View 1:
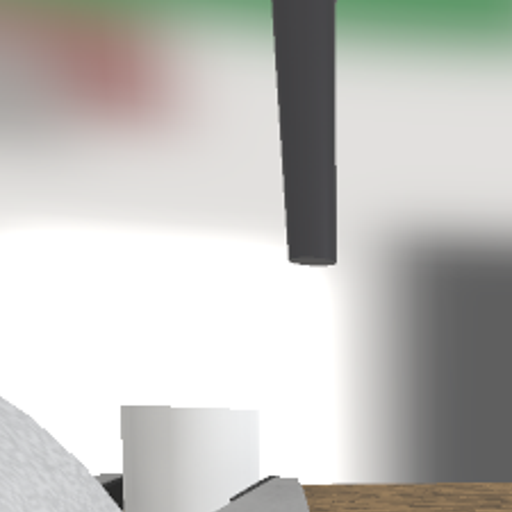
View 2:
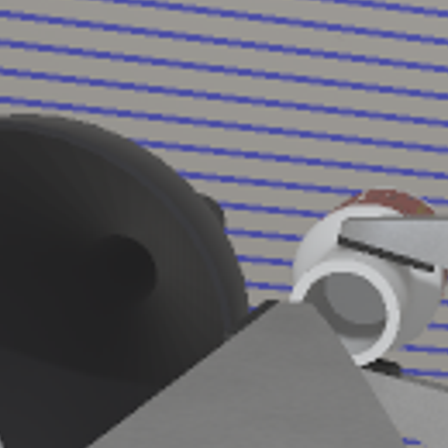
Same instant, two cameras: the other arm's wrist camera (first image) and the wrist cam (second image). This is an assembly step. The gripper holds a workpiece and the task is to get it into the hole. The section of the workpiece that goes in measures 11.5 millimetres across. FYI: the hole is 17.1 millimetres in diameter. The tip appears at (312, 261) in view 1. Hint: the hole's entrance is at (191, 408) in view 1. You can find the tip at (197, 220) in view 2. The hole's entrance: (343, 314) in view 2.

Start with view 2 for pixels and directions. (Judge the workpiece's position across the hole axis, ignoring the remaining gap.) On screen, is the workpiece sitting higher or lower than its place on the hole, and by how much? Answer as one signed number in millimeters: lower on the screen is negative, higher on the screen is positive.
+22 mm

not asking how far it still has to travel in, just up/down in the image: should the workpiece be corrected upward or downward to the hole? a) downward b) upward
a

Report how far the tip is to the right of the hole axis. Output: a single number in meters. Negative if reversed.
-0.020

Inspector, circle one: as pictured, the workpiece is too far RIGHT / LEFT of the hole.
Left

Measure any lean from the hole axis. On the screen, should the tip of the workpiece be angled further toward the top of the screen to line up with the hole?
No

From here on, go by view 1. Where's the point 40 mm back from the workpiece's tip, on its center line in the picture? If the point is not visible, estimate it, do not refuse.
(304, 39)

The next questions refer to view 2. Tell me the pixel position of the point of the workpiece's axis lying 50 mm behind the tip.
(111, 276)

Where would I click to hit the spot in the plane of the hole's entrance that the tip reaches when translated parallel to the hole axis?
(236, 203)

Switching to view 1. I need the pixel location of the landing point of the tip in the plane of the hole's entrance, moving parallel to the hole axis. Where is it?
(313, 414)
